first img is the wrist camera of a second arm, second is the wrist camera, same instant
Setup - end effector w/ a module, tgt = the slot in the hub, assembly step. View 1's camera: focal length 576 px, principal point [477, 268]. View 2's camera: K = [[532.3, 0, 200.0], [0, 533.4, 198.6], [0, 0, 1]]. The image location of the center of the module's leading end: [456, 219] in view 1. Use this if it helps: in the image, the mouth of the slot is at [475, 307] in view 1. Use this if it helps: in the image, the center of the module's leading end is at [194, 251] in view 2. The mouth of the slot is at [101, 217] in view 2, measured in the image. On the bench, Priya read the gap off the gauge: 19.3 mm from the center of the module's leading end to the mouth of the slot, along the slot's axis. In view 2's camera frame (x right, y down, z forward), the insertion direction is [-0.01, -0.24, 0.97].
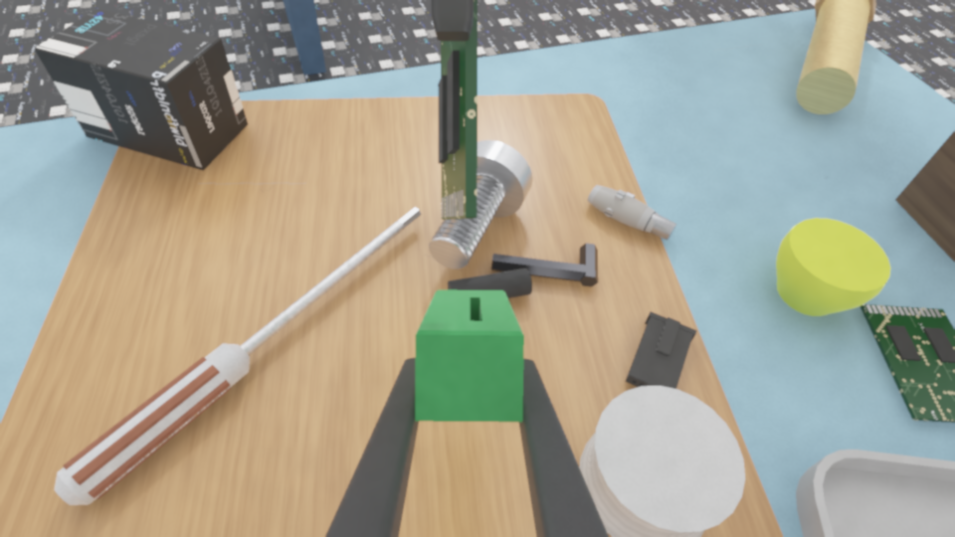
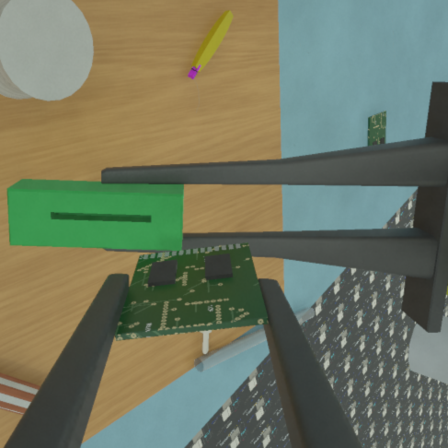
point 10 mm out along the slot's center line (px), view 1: [476, 261]
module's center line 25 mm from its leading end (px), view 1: [456, 61]
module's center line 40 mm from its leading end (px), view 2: [191, 315]
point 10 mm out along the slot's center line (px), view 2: [95, 226]
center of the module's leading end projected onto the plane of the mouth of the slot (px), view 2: [193, 231]
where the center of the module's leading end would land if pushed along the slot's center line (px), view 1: [455, 335]

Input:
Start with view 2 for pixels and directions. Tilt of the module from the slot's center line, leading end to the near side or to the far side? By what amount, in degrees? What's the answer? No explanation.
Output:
near side, 1°

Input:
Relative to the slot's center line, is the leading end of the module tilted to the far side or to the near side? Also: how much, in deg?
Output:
near side, 1°

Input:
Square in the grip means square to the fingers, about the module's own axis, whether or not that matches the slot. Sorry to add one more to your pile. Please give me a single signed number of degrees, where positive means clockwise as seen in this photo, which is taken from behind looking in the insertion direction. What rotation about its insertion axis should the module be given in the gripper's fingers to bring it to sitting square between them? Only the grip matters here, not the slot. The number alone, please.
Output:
9

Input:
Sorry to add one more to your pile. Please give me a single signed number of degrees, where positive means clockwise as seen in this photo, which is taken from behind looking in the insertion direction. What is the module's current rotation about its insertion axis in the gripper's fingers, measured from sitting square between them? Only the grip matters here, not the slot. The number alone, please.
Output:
-9

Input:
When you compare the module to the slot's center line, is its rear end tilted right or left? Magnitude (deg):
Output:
left, 1°

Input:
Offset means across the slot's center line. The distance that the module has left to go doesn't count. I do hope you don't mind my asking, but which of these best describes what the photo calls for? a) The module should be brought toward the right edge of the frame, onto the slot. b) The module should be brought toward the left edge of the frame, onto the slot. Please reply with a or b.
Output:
b

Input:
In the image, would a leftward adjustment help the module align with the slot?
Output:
Yes

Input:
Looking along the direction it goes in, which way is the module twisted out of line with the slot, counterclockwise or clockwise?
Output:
It's twisted 9° counterclockwise out of line.

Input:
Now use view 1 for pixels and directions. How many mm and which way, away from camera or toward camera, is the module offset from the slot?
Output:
29.5 mm toward the camera.
